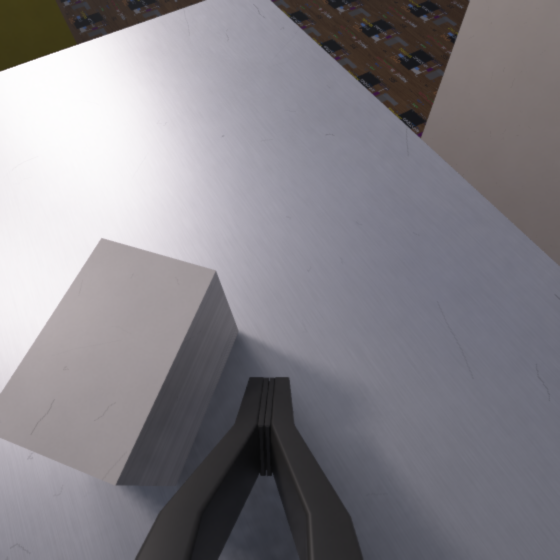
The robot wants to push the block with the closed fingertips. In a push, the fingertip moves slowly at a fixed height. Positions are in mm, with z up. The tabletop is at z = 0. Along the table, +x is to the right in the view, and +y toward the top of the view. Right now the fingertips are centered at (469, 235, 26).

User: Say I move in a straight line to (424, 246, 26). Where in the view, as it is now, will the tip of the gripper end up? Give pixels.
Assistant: (155, 372)

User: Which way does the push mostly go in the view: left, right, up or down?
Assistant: left

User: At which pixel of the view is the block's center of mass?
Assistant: (140, 367)

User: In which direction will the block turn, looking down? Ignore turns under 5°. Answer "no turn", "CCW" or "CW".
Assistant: no turn
